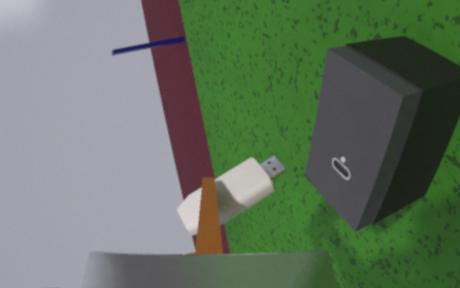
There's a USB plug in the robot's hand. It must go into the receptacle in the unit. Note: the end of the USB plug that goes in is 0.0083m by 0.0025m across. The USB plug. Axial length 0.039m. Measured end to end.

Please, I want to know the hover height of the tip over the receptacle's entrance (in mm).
21 mm
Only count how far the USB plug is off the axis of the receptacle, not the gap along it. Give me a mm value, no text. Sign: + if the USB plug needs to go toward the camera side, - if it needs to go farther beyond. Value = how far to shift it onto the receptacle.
5
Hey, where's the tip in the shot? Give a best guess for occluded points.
(280, 163)
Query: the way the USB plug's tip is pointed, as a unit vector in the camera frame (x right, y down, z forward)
[0.86, -0.51, 0.08]
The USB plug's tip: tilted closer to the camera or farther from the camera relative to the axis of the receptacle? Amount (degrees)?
Closer, 17°
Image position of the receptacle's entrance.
(341, 168)
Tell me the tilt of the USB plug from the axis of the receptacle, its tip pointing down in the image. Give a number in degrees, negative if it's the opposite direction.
-13
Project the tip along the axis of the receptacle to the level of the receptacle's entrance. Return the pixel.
(325, 147)
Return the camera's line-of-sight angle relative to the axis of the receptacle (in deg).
53°
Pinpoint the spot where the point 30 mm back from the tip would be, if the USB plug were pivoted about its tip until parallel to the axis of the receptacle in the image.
(201, 188)
